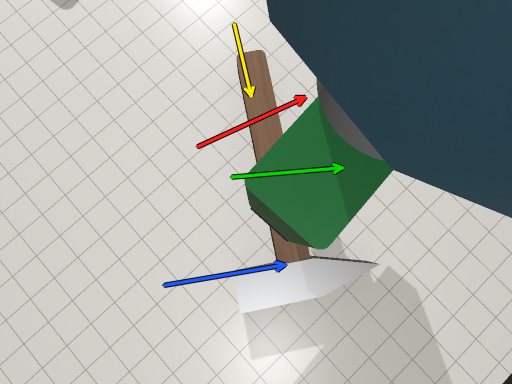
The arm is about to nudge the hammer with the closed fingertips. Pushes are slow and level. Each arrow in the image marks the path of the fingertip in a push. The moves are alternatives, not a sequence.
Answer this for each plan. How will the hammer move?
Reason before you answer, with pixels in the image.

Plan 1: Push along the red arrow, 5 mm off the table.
Center of mass: (290, 265)
Path: (198, 146) to (304, 97)
Looking along the push, its line passes 102 mm left of the center of mass.
Pushing on the left turns it clockwise.
Answer: It slides, and turns clockwise by about 25° (seen from above).

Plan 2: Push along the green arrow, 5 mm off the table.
Center of mass: (290, 265)
Path: (232, 177) to (342, 167)
Looking along the push, its line passes 63 mm left of the center of mass.
Pushing on the left turns it clockwise.
Answer: It slides, and turns clockwise by about 50° (seen from above).
